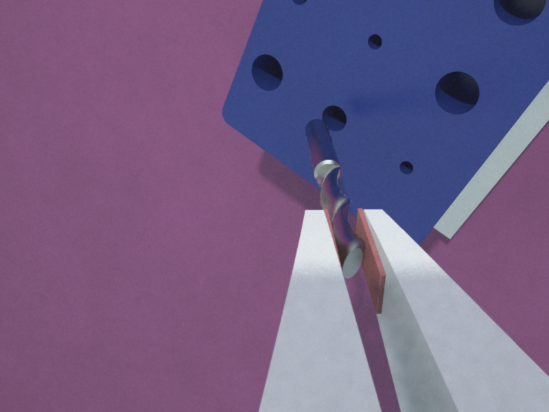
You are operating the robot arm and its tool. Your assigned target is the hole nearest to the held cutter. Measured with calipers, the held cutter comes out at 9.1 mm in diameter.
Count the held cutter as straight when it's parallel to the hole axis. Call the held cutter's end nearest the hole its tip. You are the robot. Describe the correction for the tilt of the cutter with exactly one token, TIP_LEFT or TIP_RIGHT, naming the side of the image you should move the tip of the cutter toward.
TIP_RIGHT

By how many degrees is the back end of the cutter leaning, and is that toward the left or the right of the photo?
32°, toward the right.

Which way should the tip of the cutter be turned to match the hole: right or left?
Right

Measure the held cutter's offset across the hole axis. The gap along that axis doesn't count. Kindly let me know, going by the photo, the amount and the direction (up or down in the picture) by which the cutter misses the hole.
Up, 0.8 mm

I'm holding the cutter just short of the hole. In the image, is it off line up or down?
up

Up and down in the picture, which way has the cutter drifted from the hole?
Up
